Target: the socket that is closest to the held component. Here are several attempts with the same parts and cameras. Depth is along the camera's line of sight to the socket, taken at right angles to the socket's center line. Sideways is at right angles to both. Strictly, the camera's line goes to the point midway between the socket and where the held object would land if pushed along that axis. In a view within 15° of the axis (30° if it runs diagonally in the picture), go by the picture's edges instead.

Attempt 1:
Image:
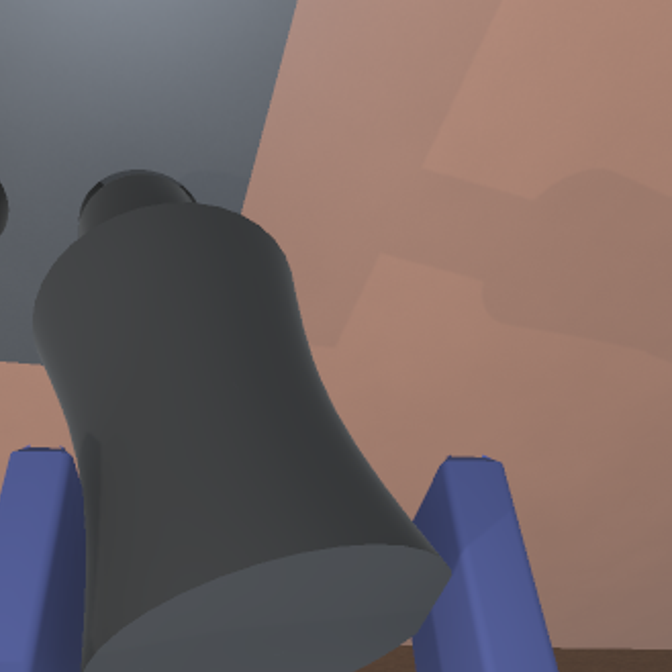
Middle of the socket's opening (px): (141, 226)

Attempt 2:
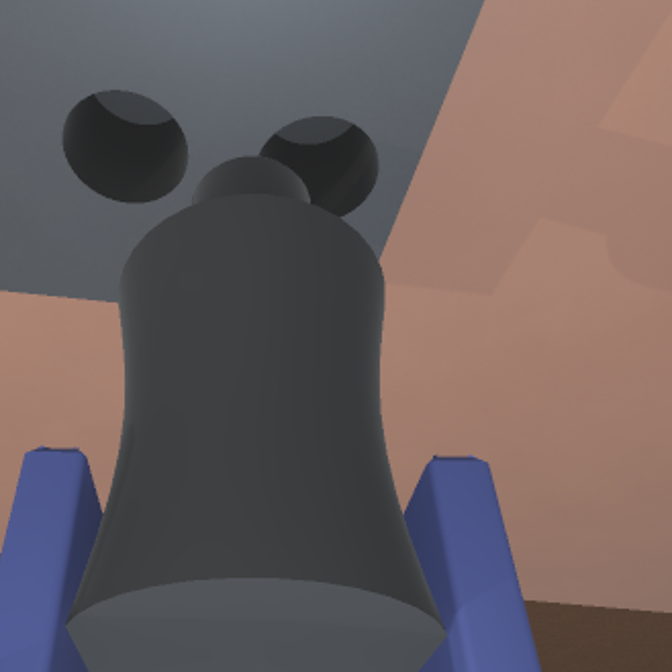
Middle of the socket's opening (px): (316, 174)

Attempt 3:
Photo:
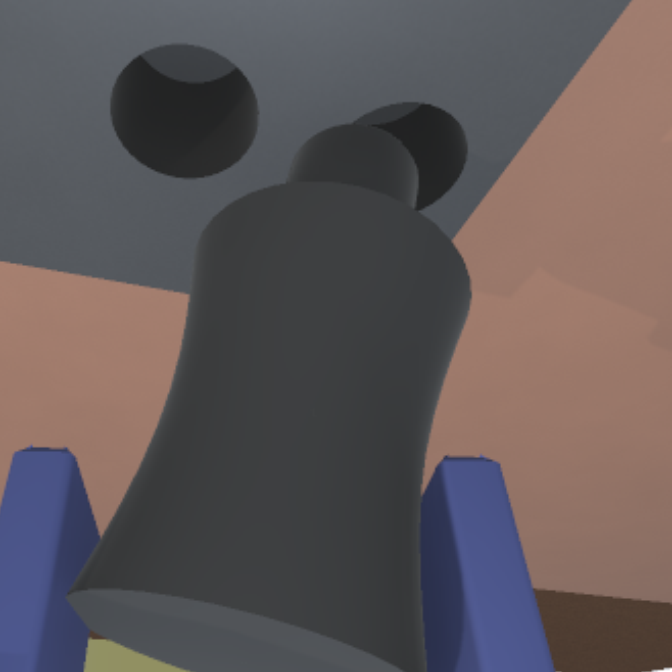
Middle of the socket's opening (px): (394, 166)

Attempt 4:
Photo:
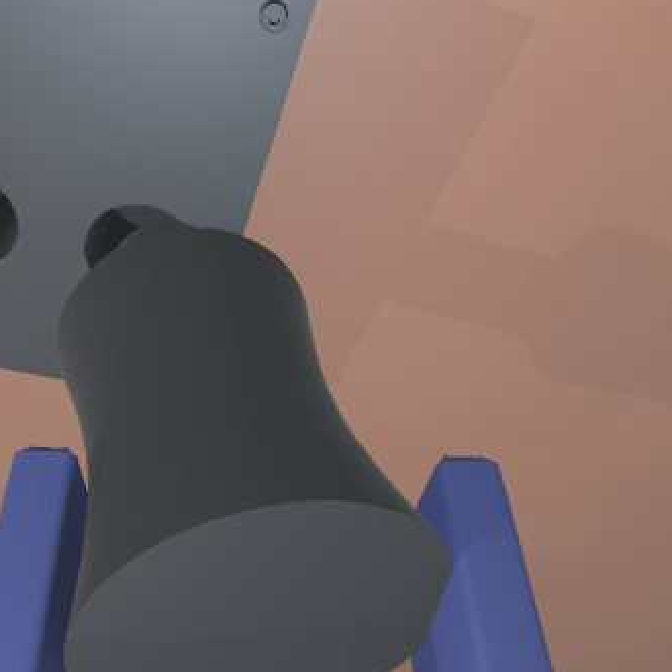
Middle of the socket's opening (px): (142, 256)

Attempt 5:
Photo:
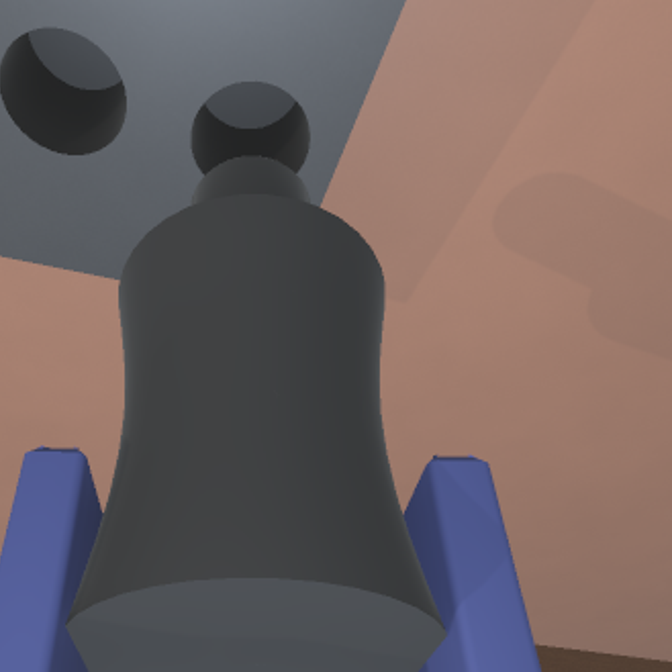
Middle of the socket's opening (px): (250, 142)

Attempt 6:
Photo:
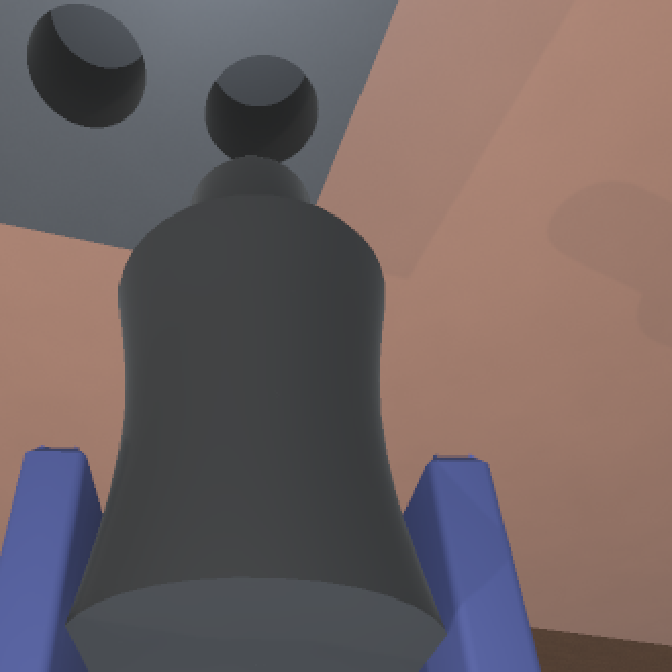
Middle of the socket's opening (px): (261, 114)

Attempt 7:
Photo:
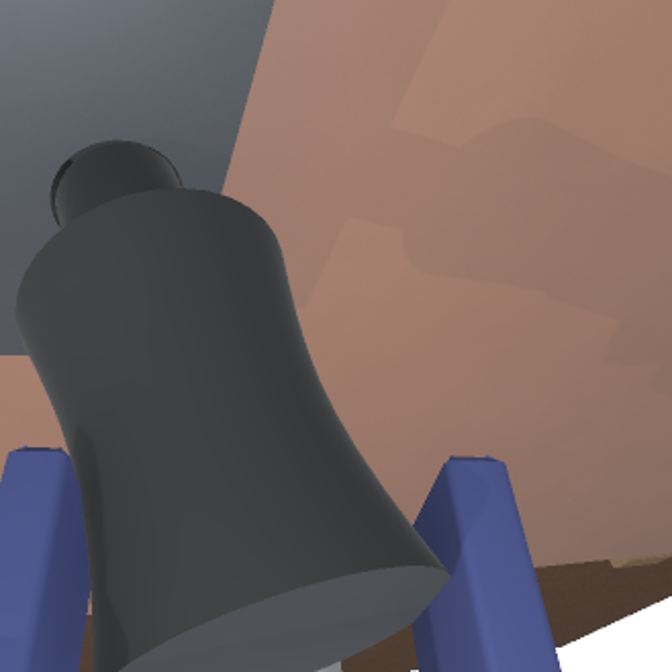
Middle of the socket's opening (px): (118, 201)

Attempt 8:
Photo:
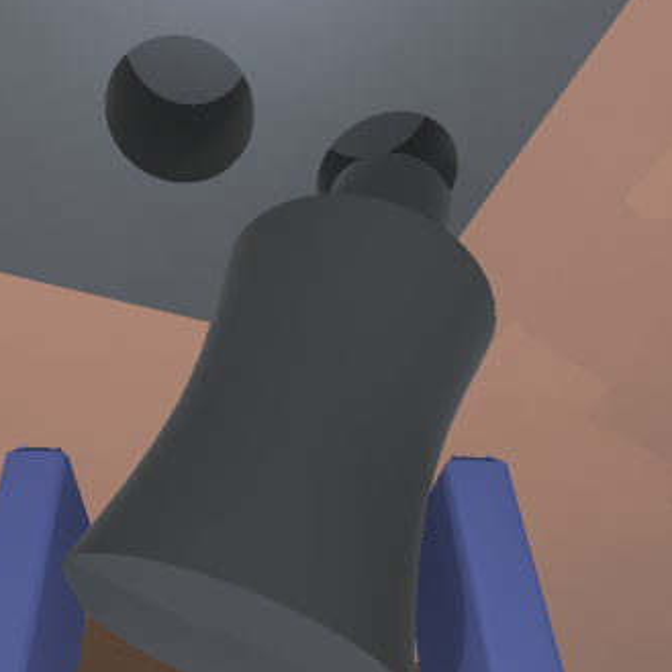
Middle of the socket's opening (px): (386, 179)
